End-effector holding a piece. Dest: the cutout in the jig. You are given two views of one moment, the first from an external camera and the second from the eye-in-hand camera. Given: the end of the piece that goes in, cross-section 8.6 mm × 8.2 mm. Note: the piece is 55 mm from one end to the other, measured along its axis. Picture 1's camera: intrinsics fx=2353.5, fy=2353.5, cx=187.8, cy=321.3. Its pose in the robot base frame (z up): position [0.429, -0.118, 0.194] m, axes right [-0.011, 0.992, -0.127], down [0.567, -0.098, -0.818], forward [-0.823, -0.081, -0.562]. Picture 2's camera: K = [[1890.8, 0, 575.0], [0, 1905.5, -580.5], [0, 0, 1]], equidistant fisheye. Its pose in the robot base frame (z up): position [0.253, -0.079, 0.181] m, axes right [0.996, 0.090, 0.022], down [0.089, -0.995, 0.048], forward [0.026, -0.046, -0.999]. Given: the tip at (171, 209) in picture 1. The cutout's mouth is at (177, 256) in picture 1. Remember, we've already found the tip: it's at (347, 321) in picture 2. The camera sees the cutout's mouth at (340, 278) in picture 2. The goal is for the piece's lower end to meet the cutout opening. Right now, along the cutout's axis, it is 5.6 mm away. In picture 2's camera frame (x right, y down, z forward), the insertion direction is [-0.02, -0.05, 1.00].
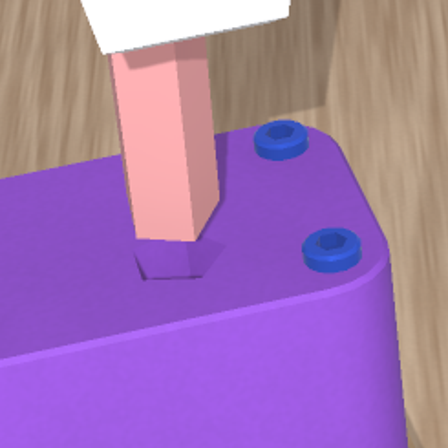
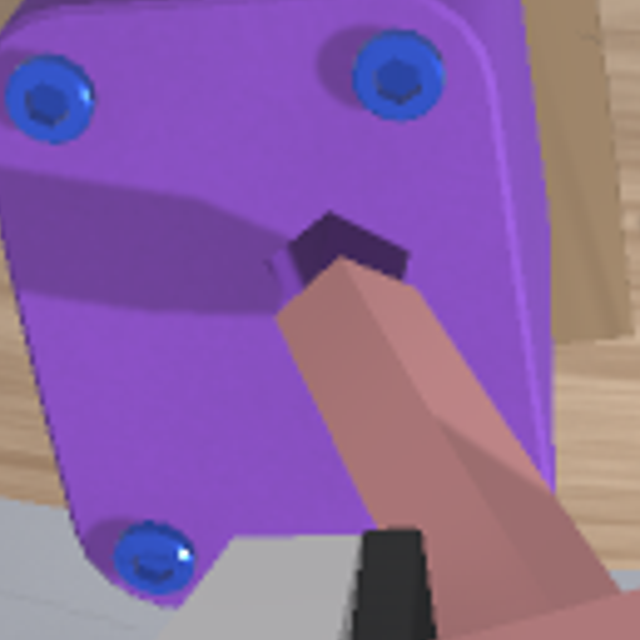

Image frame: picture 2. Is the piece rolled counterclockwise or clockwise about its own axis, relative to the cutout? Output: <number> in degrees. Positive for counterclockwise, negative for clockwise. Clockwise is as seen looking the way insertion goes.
-2
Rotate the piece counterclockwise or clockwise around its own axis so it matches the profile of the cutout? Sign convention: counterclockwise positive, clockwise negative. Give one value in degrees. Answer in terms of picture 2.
2
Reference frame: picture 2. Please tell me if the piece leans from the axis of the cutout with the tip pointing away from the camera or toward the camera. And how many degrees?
away, 6 degrees
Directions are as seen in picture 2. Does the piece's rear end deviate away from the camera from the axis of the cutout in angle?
no
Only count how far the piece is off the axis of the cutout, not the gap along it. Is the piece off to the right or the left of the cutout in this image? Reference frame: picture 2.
The right
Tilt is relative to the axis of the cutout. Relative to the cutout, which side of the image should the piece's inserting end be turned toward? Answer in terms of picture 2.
Right
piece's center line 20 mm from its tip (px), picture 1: (153, 59)
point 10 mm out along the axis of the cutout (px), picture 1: (162, 163)
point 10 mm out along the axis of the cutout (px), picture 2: (324, 360)
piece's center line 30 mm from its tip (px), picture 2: (514, 610)
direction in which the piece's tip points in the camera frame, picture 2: [-0.35, -0.02, 0.94]
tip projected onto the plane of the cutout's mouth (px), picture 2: (355, 276)
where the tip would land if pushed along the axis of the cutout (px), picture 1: (179, 261)
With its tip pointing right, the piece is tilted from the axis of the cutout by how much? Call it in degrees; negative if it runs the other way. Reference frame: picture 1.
-1
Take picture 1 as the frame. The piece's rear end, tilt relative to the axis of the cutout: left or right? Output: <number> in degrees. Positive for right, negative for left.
1
